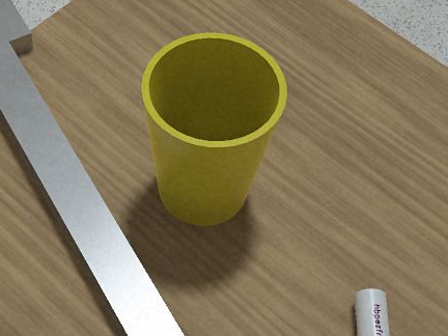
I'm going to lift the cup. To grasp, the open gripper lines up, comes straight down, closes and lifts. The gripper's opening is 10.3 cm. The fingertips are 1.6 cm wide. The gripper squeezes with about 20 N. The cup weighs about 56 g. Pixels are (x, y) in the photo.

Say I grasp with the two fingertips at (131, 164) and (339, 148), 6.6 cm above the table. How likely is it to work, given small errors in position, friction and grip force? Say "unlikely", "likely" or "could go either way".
could go either way
